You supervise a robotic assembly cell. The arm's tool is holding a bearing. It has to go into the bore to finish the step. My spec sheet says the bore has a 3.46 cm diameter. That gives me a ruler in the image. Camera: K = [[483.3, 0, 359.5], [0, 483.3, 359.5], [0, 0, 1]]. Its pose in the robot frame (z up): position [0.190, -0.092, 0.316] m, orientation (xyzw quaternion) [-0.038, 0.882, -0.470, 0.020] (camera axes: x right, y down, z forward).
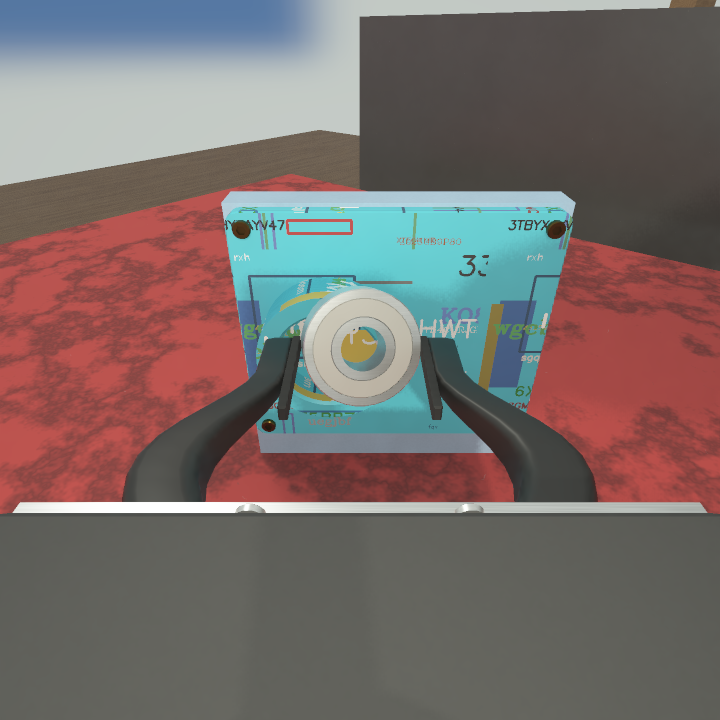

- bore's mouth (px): x=328, y=362
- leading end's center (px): x=356, y=341
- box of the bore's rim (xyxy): [276, 317, 379, 402]
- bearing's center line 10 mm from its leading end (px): x=362, y=348
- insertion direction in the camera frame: [0.00, -0.56, 0.83]
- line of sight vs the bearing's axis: 14°
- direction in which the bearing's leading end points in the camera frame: [-0.17, -0.22, 0.96]
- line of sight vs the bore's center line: 34°
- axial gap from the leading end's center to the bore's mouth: 7 mm
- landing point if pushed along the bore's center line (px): x=356, y=330

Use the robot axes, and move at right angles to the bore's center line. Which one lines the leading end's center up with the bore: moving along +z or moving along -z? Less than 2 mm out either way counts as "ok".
-z

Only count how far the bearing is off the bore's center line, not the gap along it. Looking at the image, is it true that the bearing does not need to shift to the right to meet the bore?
Yes

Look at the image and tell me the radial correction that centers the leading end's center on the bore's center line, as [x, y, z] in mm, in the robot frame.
[9.6, 0.8, -12.4]

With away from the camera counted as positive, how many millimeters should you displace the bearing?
13 mm

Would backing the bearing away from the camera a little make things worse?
No

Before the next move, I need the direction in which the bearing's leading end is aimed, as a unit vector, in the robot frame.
[0.25, -0.90, -0.36]

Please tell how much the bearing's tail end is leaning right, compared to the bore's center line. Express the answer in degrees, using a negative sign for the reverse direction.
9

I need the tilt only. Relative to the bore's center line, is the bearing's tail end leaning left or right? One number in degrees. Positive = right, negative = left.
9

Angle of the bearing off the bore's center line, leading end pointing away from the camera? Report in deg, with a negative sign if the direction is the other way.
22

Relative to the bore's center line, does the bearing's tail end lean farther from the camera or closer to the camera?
closer
